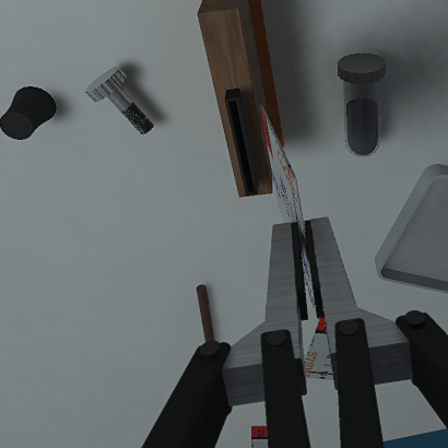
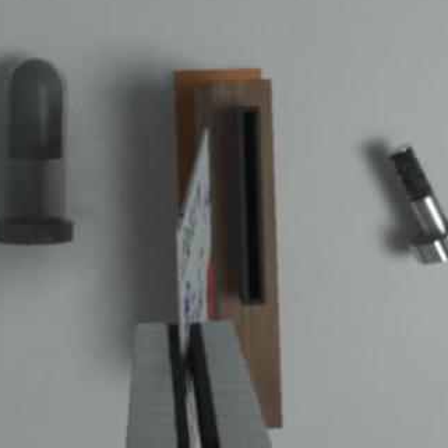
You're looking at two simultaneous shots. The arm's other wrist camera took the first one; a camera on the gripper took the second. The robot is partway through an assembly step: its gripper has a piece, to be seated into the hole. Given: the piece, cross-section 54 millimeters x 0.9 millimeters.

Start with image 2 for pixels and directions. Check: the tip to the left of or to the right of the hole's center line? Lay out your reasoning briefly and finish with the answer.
Tip at (208, 220), hole at (251, 205)
Gap along the axis ≈ 12.5 mm
Pushed straight in, it lands at (203, 216)
Its miss has a component of 48.0 px left
Scale that way ≈ 3.3 px/mm
Offset = 48.0 / 3.3 = 14.5 mm
So: left
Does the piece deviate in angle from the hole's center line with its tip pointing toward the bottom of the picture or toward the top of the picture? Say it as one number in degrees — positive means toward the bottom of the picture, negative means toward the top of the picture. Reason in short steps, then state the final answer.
Tip at (208, 220)
50 mm back along its center line: (196, 291)
If it were straight, that would be at (234, 244)
The difference has a component of 47.6 px toward the bottom of the picture
At about 4.41 px/mm, that's 47.6 / 4.41 = 10.8 mm
Its back end leans asin(10.8 / 50) = 12° that way, so its tip points toward the top of the picture
So: -12
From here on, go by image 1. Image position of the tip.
(269, 155)
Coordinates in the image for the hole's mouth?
(242, 149)
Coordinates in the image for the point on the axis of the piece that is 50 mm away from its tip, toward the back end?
(287, 202)
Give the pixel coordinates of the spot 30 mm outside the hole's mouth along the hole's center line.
(238, 186)
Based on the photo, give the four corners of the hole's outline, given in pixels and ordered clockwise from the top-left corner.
(228, 102), (235, 101), (254, 192), (248, 192)
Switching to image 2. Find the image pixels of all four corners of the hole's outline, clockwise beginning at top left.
(243, 112), (254, 111), (260, 299), (249, 299)
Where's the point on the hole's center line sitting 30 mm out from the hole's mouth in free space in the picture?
(270, 215)
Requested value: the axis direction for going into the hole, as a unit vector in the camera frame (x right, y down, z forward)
[-0.07, 0.02, 1.00]
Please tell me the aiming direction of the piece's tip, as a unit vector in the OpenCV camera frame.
[0.10, -0.20, 0.98]
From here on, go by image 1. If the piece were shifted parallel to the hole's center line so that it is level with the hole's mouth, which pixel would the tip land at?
(270, 141)
